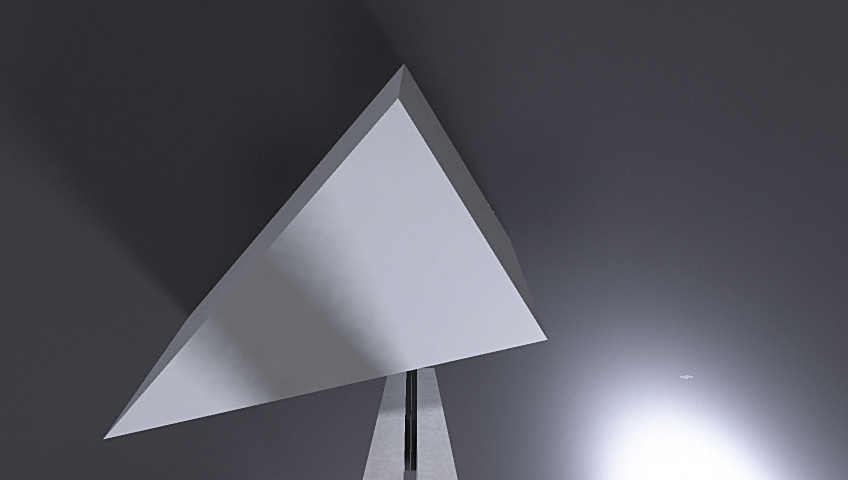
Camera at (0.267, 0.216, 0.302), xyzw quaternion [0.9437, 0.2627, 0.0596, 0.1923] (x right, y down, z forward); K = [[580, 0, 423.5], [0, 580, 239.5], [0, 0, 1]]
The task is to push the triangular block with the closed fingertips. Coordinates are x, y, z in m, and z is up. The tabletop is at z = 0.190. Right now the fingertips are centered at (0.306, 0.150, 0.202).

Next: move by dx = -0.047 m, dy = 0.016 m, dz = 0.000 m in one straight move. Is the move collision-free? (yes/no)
no

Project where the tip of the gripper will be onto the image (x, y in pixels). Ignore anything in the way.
(234, 220)
